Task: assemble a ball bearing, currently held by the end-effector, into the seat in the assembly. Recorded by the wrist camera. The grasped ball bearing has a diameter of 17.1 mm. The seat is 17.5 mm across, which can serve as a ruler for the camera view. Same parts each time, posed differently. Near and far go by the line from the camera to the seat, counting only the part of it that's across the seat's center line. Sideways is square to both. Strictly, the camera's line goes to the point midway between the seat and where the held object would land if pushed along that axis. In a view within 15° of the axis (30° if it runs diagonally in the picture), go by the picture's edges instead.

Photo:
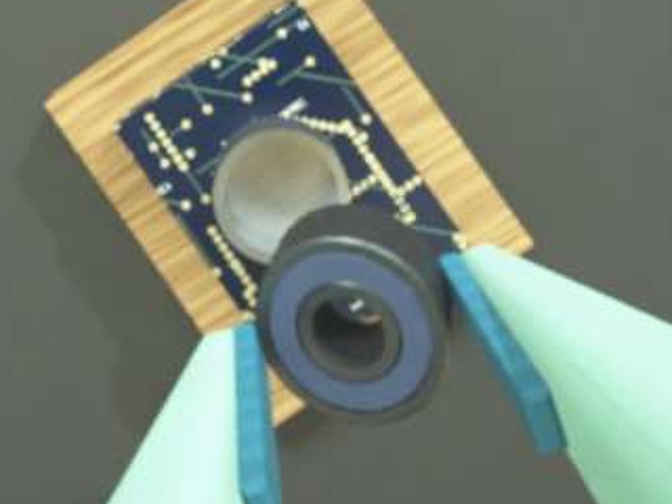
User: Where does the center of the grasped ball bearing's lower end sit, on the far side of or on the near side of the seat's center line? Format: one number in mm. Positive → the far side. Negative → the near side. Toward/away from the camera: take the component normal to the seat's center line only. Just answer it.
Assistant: -6.4

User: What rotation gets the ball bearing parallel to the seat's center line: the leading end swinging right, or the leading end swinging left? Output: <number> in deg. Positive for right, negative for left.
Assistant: -18
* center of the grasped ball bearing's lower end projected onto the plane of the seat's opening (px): (307, 146)
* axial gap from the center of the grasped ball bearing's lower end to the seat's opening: 46.2 mm

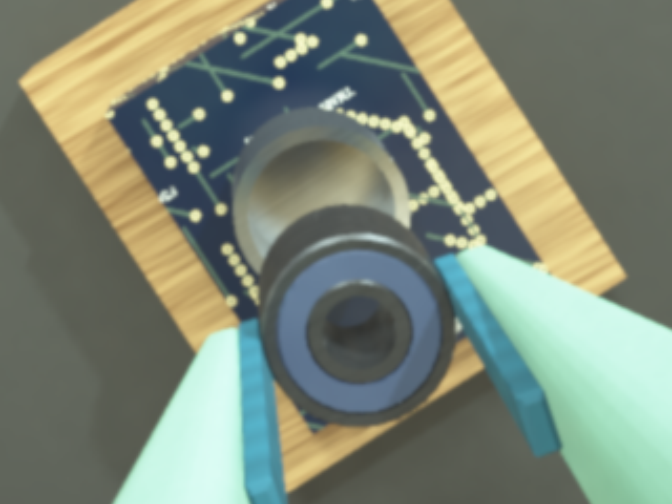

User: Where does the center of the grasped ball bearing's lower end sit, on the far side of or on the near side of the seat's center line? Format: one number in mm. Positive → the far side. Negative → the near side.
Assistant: +0.1

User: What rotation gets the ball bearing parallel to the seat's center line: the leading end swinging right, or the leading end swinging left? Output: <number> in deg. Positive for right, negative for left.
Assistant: 0
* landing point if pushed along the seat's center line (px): (321, 214)
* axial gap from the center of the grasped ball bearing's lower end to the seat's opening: 18.1 mm

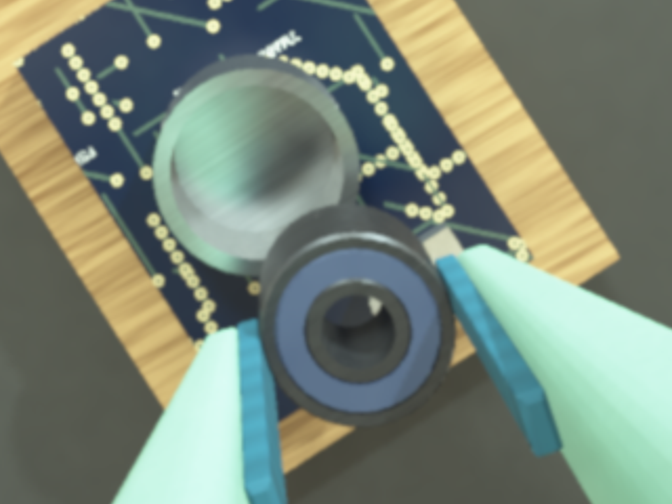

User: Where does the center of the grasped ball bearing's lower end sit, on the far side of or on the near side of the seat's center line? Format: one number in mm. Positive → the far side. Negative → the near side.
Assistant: +11.8

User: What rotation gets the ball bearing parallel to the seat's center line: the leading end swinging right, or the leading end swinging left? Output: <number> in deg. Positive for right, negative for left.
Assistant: -2
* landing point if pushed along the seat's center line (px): (341, 272)
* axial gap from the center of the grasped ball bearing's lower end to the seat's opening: 4.2 mm

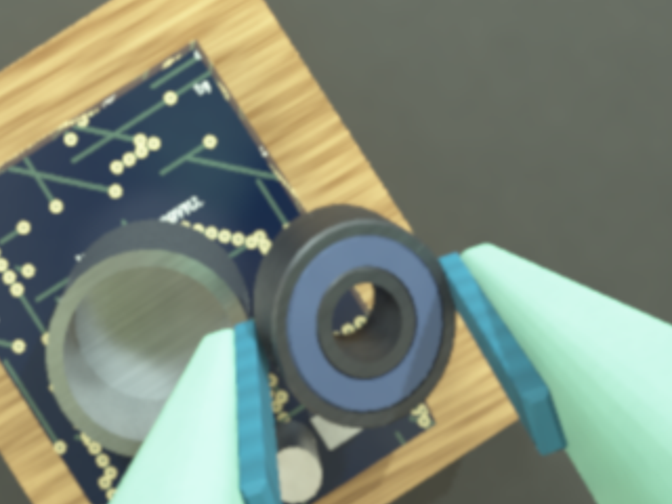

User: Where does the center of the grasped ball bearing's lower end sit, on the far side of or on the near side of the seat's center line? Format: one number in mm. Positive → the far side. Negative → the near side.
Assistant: -6.6

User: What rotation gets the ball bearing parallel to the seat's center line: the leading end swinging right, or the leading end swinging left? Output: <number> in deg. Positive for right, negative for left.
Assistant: +11
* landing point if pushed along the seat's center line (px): (334, 276)
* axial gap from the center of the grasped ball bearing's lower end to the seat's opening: 4.3 mm

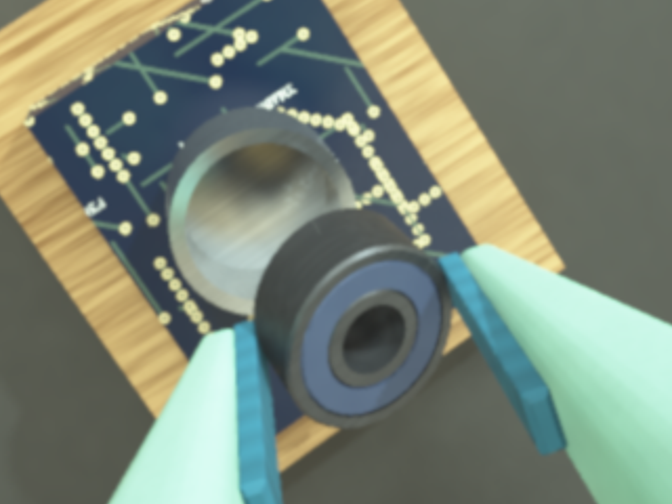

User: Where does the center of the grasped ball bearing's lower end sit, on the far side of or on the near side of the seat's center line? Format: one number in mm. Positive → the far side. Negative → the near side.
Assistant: +3.4

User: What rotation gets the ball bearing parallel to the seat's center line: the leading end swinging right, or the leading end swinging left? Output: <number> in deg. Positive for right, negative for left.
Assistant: +11
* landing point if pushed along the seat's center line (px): (305, 234)
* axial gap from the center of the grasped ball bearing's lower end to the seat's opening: 12.3 mm

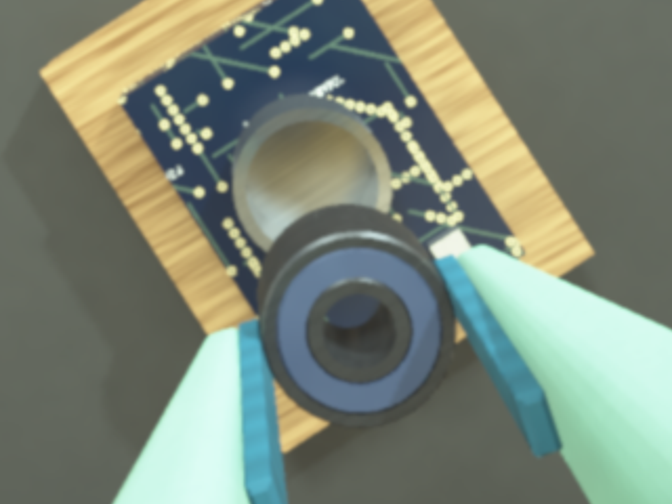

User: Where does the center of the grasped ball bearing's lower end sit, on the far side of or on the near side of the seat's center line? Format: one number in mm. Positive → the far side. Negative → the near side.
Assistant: 0.0

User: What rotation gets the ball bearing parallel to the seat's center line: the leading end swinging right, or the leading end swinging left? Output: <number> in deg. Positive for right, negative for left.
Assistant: 0
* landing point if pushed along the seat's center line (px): (312, 187)
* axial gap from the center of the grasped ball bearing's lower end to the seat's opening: 28.8 mm

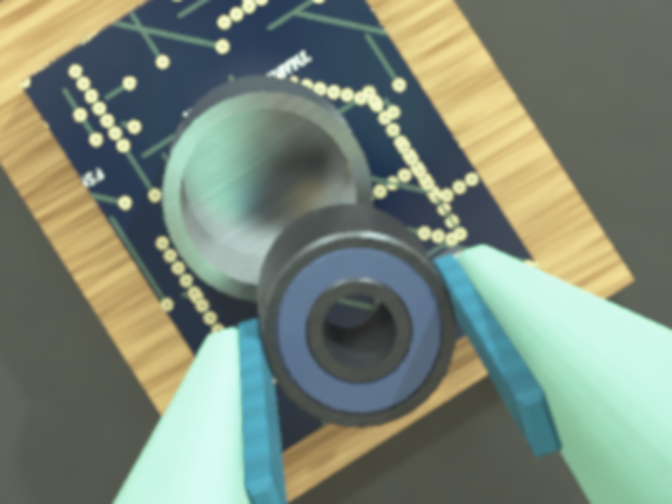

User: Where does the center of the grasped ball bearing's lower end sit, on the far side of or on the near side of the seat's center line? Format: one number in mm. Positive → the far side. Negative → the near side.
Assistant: +9.6

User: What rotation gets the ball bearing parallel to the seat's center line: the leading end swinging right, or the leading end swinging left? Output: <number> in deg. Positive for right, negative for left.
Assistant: 0
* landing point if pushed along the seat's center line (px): (342, 278)
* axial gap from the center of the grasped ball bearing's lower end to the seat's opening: 3.0 mm

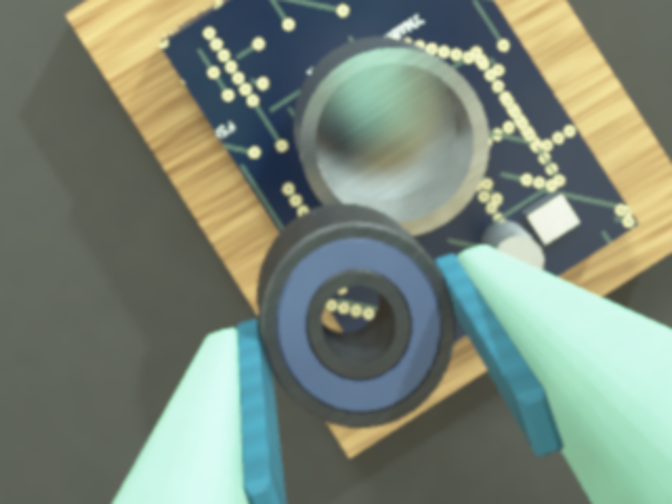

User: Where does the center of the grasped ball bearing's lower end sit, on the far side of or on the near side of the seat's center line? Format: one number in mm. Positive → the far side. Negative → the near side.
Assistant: +6.8

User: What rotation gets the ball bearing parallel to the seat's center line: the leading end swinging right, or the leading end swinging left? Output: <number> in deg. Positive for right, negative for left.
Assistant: +4
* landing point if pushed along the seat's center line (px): (328, 243)
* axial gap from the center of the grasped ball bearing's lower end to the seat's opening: 11.9 mm
